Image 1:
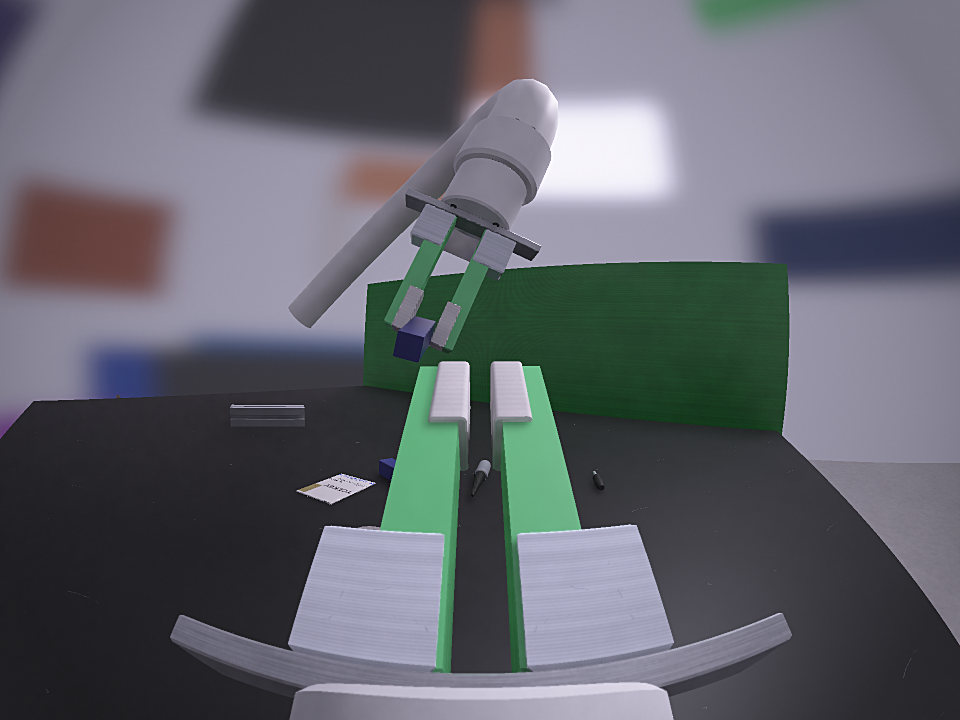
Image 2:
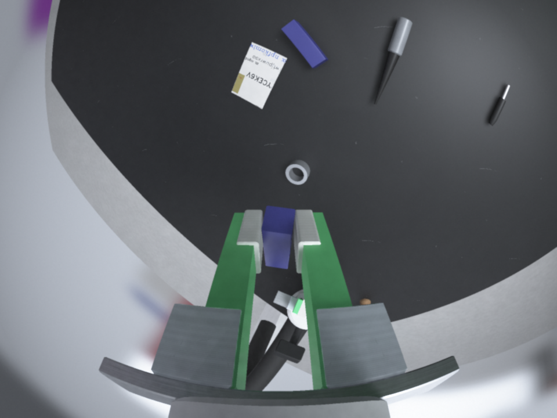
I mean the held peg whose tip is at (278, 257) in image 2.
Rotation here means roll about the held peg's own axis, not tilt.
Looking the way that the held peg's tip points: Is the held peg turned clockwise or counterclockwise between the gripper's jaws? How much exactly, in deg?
9° clockwise

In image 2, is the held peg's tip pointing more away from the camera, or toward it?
away

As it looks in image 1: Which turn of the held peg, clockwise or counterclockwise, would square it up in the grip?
clockwise

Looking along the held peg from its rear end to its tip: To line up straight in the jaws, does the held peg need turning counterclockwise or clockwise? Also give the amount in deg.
9° counterclockwise

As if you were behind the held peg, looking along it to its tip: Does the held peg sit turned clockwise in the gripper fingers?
yes
